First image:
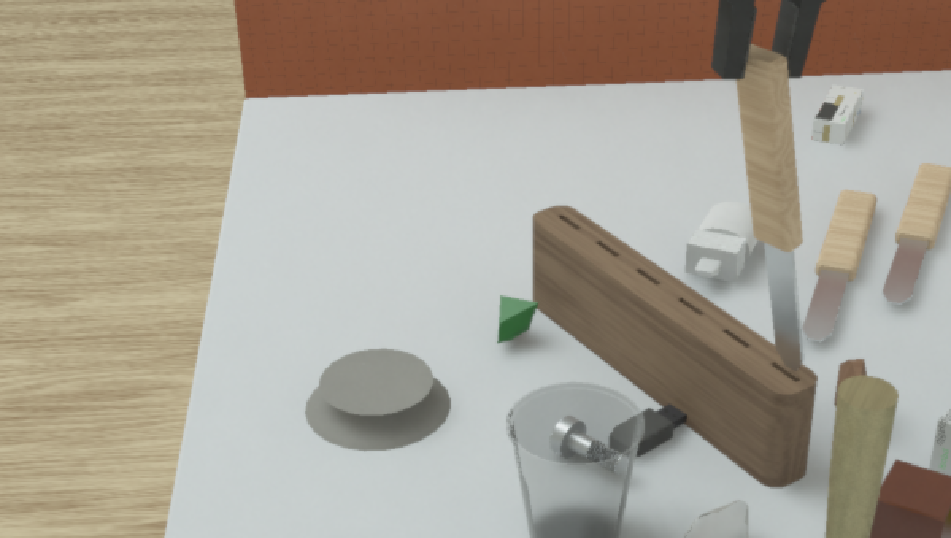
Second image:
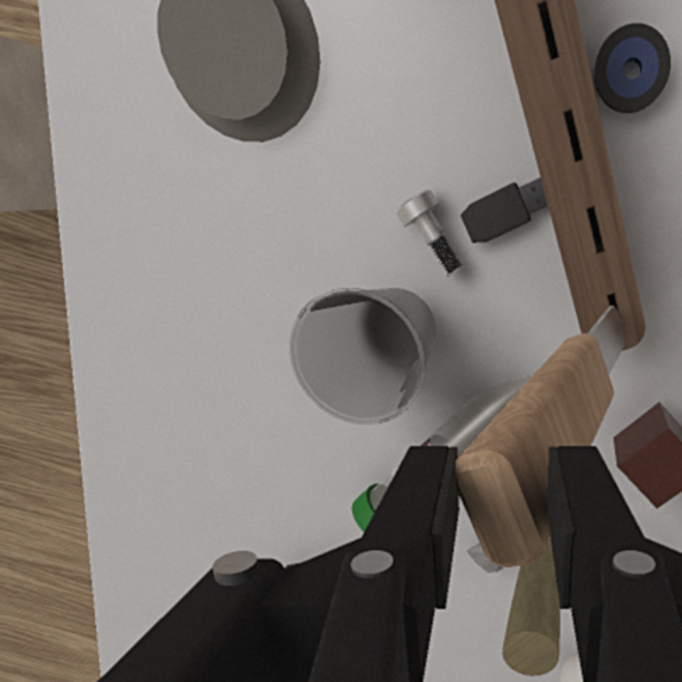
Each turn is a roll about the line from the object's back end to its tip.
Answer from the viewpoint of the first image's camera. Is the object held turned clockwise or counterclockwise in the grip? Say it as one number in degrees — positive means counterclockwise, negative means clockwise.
22.2

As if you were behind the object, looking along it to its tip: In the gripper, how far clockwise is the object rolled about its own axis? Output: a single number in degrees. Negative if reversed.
-22.2

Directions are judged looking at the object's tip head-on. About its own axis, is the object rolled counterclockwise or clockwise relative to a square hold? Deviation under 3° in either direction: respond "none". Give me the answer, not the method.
Clockwise

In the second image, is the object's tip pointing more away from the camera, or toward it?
Away

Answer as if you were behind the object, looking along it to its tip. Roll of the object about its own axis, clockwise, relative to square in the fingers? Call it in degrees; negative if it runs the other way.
-22.2
